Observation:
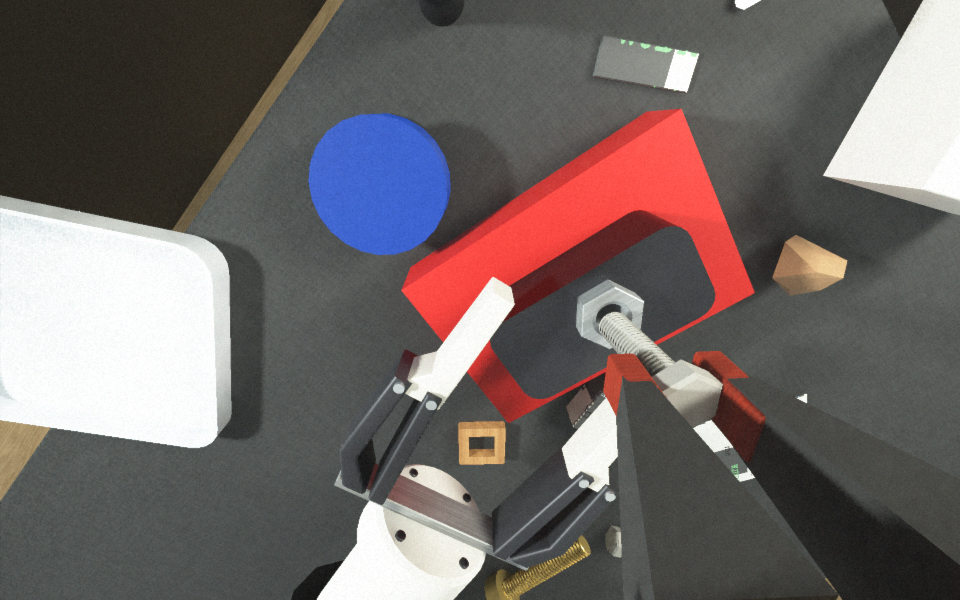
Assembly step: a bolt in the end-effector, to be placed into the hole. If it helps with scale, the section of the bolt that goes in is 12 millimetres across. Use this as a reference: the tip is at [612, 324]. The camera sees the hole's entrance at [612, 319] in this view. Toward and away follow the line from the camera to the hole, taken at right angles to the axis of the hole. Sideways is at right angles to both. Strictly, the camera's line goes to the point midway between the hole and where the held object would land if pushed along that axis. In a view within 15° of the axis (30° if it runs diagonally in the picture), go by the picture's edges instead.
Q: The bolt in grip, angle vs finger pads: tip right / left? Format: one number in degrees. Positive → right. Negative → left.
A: -6
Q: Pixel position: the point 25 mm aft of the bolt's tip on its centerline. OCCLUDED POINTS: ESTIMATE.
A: [643, 357]
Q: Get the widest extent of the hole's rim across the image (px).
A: 31
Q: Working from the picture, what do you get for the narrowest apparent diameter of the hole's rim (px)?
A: 26
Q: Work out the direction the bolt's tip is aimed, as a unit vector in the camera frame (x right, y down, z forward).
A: [-0.13, -0.39, 0.91]
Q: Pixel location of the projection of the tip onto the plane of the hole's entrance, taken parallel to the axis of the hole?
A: [609, 320]
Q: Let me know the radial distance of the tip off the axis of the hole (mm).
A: 1.2
